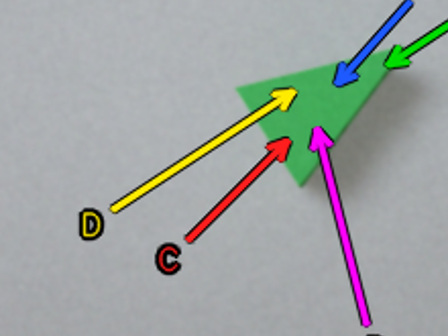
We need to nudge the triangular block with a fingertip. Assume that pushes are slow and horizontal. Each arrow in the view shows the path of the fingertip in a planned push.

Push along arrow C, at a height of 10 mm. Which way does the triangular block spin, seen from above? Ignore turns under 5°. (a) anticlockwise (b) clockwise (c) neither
c
